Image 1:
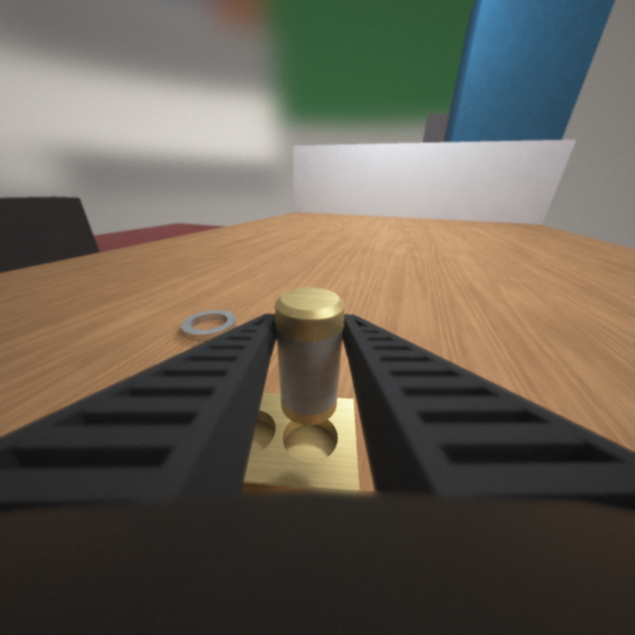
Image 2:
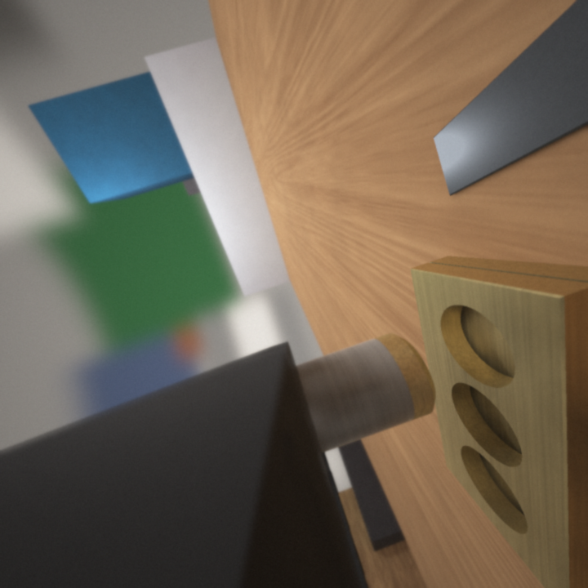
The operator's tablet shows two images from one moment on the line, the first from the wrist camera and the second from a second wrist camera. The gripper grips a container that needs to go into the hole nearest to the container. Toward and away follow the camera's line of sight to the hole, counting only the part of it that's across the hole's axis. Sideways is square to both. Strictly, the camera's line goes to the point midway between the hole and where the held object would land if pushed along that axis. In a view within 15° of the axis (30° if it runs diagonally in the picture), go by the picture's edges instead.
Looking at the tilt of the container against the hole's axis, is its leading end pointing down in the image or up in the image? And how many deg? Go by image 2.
0.1° down
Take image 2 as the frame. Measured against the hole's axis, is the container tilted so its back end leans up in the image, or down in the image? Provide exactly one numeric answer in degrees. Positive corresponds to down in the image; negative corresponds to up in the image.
-0.1
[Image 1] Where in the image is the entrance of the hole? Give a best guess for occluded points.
(310, 435)
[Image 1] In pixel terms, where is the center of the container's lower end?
(309, 405)
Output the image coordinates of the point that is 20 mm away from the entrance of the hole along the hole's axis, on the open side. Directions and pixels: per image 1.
(310, 403)
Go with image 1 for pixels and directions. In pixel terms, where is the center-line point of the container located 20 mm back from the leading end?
(309, 366)
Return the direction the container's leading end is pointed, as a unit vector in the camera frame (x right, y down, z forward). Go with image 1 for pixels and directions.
[-0.02, 0.89, 0.46]
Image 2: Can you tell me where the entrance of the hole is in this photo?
(471, 344)
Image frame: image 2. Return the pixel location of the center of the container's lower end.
(412, 369)
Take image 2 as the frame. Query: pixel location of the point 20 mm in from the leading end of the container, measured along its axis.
(347, 391)
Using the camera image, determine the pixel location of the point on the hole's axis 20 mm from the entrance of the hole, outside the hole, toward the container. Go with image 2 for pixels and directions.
(408, 366)
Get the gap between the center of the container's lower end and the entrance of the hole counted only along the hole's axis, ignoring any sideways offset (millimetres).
19
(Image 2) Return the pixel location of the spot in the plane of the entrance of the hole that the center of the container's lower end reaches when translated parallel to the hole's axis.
(473, 347)
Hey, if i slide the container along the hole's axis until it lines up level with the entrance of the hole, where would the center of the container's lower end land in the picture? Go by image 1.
(308, 436)
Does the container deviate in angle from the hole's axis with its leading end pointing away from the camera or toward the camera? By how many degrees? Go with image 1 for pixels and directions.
0.1° toward
